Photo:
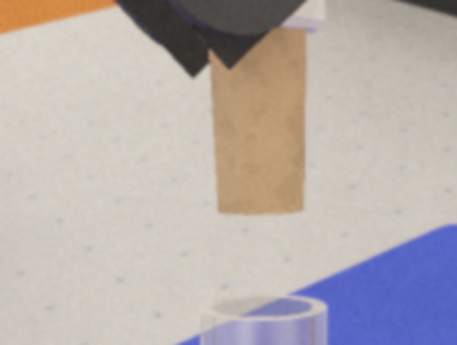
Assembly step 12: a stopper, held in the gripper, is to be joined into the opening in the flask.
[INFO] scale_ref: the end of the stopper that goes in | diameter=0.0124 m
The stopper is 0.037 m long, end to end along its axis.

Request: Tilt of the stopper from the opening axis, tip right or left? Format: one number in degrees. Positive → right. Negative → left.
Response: 0
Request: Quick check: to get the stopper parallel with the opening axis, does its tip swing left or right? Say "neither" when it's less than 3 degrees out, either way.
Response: neither
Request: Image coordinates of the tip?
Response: (260, 210)
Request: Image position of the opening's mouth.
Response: (262, 306)
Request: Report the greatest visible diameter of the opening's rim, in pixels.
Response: 101
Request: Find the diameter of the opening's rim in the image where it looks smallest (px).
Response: 21
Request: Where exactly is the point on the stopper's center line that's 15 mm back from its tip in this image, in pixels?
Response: (258, 95)
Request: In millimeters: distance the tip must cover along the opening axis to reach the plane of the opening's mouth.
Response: 12.7 mm
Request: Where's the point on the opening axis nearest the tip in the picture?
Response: (260, 210)
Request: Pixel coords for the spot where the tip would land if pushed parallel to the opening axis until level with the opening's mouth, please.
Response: (262, 306)
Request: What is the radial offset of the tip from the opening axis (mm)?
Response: 0.0
